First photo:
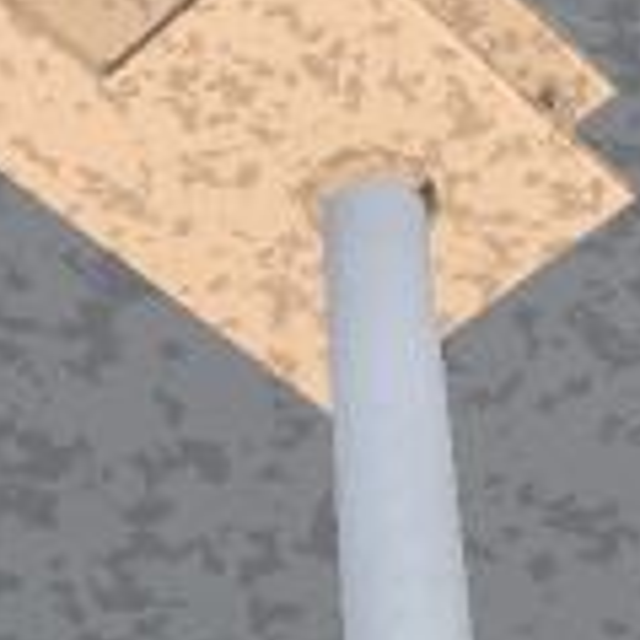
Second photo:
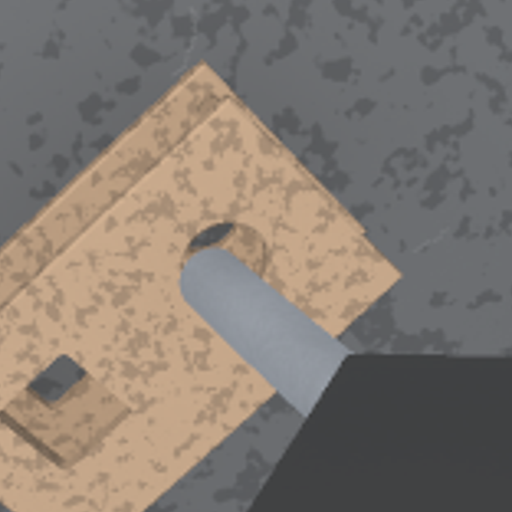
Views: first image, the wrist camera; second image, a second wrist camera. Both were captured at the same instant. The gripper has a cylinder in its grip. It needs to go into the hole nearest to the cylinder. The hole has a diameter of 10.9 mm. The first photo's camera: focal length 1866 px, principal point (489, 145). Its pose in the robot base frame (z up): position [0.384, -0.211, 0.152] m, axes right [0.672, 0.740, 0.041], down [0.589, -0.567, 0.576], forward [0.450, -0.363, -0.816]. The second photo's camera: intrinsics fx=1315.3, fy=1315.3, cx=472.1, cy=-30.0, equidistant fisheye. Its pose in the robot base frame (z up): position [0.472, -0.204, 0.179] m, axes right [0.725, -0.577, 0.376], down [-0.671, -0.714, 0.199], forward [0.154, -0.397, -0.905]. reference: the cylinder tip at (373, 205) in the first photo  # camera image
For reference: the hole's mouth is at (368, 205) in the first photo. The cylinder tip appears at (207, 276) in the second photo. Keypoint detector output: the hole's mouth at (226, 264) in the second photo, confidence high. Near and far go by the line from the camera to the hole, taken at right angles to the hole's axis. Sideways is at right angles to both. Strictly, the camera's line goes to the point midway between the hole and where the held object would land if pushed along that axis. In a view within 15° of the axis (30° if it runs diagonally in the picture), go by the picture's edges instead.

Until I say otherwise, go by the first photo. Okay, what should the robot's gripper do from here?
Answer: Tilt the cylinder's rear end 4° left and 10° closer to the camera, pivoting on its tip. Move the cylinder 3.4 mm farther from the camera. Then slide it straight in.
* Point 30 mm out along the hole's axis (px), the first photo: (363, 466)
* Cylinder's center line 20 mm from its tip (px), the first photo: (389, 408)
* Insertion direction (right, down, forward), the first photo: [-0.04, -0.58, 0.82]
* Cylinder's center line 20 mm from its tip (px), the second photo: (274, 336)
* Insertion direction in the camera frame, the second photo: [-0.38, -0.20, 0.90]
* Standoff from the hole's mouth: 4.4 mm
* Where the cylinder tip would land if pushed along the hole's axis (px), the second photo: (200, 262)
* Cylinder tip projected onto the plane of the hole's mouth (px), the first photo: (374, 172)
